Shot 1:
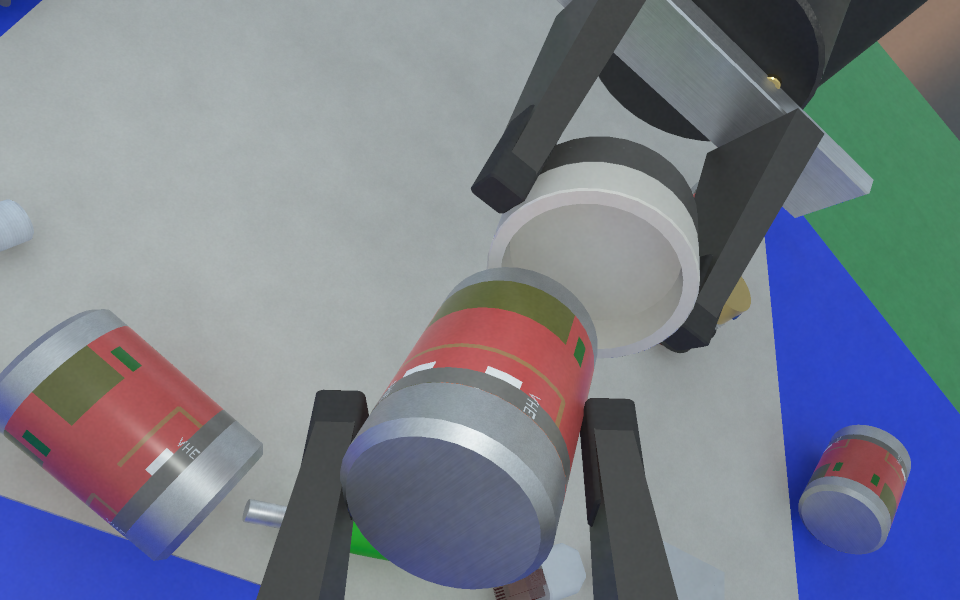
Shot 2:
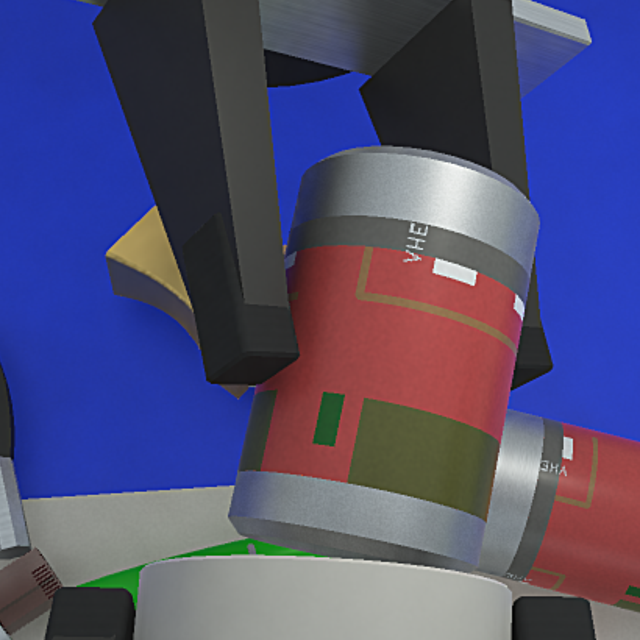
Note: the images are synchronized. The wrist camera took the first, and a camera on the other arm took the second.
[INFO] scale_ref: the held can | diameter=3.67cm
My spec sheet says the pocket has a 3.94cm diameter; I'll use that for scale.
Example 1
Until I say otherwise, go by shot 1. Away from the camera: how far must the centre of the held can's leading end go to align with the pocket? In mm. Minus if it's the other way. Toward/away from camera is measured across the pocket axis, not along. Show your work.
Shot 1: leading end at (517, 335), pocket at (589, 281)
Shot 2: leading end at (349, 556), pocket at (326, 582)
Let g be the gap along the axis, d the offset away from shot 1's camera, and s the offset to the right in shot 1
s ≈ -12.8 mm
In shot 1 it looks 14.6 mm out along the axis: 0.61 g + 0.79 d + 0.06 s = 14.6
In shot 2 it looks 3.8 mm out along the axis: 0.99 g - 0.1 d + 0.06 s = 3.8
Solving: g = 6.1 mm, d = 14.7 mm
=> -14.7
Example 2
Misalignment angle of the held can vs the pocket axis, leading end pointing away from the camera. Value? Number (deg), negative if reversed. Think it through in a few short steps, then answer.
If it were straight, the held can would be seen about 43° from end-on
It's seen about 34° from end-on
Its back end leans 43 - 34 = 9° closer to the camera, so its leading end points farther from the camera
=> 9
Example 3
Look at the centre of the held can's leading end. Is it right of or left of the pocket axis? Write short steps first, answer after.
Leading end at (517, 335), pocket at (589, 281)
Gap along the axis ≈ 6.1 mm
Pushed straight in, it lands at (522, 318)
Its miss has a component of 57.1 px left
Scale that way ≈ 4.45 px/mm
Offset = 57.1 / 4.45 = 12.8 mm
=> Left
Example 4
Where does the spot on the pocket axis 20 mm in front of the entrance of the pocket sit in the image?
(579, 342)
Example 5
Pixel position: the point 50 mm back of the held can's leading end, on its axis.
(451, 491)
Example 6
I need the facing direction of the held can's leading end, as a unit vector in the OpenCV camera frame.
[0.27, -0.47, 0.84]
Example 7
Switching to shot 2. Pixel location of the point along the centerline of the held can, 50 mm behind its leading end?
(414, 230)
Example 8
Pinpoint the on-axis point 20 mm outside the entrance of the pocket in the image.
(335, 428)
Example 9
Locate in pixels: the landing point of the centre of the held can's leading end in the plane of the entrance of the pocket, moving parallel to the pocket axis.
(347, 599)
